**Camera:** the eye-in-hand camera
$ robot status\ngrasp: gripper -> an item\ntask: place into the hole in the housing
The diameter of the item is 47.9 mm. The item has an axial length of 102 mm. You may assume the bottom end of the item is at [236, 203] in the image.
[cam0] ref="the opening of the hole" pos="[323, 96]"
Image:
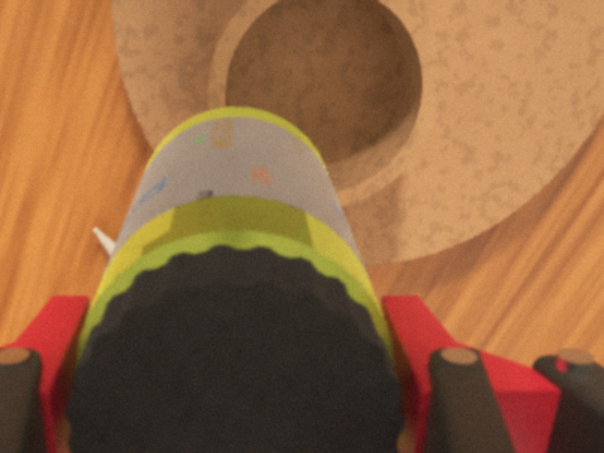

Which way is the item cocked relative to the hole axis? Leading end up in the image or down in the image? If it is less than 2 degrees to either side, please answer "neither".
neither
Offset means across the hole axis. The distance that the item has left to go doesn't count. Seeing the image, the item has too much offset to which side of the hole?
The left
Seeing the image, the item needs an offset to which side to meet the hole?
The right
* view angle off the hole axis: 11 degrees
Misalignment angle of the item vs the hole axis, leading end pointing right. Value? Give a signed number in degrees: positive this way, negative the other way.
0
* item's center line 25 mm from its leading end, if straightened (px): [236, 236]
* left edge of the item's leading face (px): [149, 203]
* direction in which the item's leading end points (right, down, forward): [0.00, -0.49, 0.87]
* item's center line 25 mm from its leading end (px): [235, 237]
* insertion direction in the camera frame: [0.00, -0.48, 0.88]
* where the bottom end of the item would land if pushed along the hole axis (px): [235, 165]
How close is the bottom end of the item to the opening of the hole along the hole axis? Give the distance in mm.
Can't tell exactly from nearly end-on: roughly 27 to 51 mm. A look from the side would help.
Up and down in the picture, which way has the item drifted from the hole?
Down
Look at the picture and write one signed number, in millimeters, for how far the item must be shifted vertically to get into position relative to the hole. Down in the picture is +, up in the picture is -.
-19.6 mm
